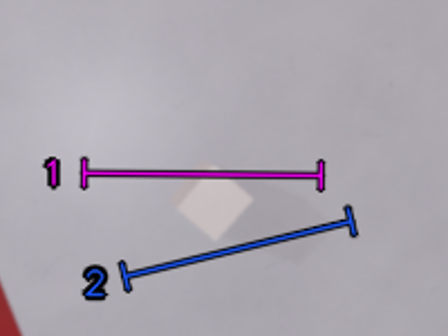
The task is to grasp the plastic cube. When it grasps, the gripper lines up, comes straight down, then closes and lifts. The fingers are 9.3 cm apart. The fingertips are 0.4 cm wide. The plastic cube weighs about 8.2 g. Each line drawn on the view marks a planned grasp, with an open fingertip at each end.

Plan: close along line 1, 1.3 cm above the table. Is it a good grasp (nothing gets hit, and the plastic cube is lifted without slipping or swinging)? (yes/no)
no
